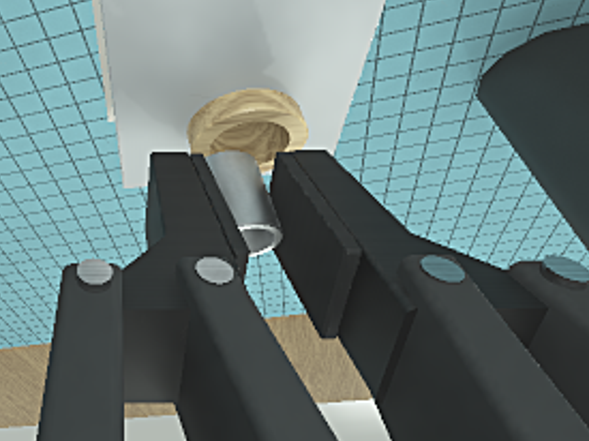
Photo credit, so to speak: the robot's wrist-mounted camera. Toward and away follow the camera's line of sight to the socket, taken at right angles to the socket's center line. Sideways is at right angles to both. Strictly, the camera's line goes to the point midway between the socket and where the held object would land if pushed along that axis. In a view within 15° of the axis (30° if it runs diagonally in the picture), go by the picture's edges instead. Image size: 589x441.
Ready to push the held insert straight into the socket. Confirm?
Not yet. Swing the held insert's rear end 2° left, pivoting on its leading end. Move the held insert 0.6 cm right. Then push it straight in.

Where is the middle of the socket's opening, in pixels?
(249,145)

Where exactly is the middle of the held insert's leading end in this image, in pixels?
(222,171)

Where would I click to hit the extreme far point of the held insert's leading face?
(228,187)

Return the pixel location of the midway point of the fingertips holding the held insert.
(232,191)

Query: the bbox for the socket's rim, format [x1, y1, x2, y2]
[209, 121, 290, 168]

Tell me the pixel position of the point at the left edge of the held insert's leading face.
(189,179)

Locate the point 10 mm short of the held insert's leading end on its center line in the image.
(237,216)

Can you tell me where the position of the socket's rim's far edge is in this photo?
(254,166)

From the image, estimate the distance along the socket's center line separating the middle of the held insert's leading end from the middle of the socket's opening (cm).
0.4 cm

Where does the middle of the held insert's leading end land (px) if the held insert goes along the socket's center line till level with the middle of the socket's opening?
(218,153)

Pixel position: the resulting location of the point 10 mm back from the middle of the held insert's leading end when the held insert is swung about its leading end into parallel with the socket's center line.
(235,216)

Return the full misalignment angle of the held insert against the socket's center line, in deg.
2°
